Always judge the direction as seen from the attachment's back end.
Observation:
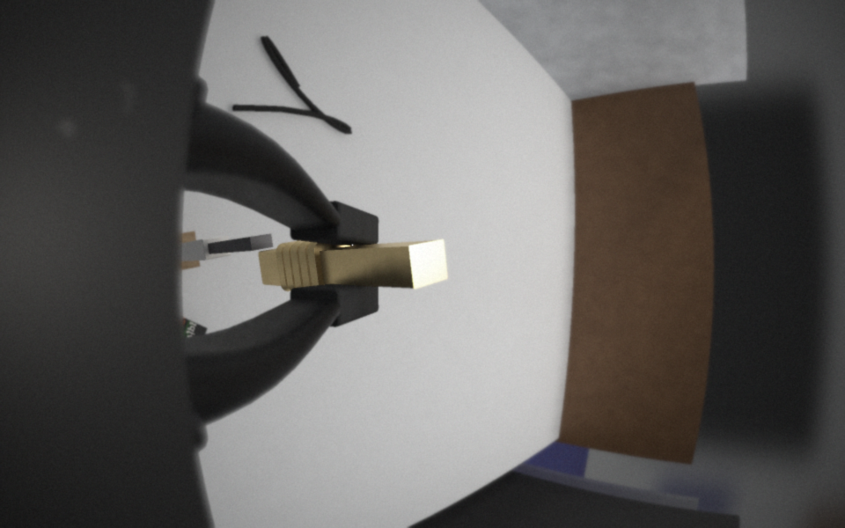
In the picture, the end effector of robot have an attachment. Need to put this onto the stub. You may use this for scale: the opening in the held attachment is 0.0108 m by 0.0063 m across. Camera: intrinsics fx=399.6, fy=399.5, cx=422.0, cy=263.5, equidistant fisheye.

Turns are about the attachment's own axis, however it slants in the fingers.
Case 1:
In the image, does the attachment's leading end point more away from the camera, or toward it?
Away
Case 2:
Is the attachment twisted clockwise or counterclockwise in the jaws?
Counterclockwise
